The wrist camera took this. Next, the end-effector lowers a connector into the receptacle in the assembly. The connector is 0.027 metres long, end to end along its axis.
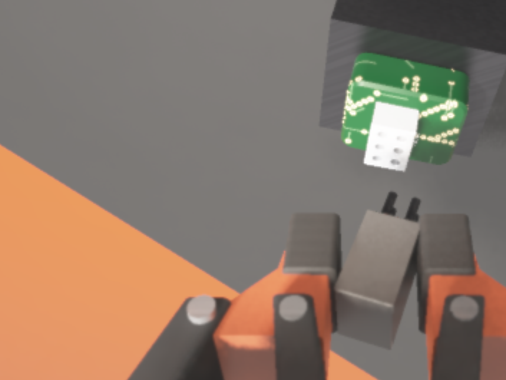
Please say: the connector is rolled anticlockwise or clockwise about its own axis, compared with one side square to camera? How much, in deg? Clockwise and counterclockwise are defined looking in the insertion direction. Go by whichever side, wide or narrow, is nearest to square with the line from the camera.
anticlockwise, 10.5°

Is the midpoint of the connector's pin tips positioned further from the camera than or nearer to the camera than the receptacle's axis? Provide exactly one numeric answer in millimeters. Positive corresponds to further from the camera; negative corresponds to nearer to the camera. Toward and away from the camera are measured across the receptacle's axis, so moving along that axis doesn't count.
-17

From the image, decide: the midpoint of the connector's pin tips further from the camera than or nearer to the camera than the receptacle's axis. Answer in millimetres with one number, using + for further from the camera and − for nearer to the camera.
-17

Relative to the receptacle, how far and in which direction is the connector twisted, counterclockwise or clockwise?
It's twisted 8.1° counterclockwise.

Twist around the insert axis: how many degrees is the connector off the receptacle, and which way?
8.1°, counterclockwise

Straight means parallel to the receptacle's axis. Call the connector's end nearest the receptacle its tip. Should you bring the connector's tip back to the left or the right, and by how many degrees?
The left, 9.9°

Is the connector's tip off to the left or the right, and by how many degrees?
The right, 9.9°

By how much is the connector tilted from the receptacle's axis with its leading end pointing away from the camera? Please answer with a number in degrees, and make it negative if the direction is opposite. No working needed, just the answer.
3.0

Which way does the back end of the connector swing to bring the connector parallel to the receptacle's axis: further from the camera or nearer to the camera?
further
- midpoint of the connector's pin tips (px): (403, 212)
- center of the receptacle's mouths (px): (388, 149)
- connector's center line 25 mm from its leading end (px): (366, 313)
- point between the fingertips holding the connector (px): (379, 245)
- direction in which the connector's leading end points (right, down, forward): [0.30, -0.63, 0.71]
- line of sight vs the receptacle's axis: 50.6°

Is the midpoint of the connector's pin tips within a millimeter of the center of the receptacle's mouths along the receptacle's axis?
no
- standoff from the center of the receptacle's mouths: 30 mm
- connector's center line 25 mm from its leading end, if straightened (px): (387, 322)
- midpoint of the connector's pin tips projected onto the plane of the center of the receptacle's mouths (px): (418, 110)
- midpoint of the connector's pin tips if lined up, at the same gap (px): (371, 248)
